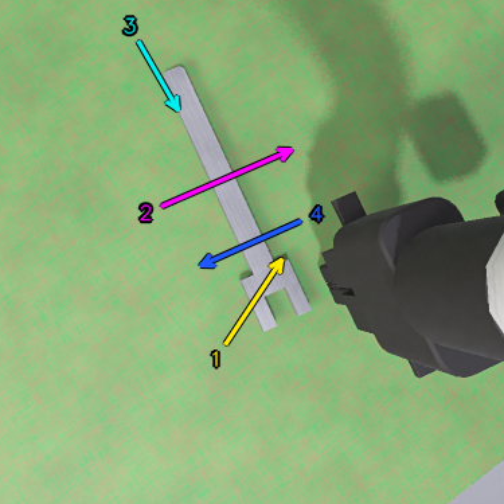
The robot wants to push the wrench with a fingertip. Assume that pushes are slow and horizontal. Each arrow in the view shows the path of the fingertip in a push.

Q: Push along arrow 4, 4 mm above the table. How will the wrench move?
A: It slides, and turns clockwise by about 30° (seen from above).
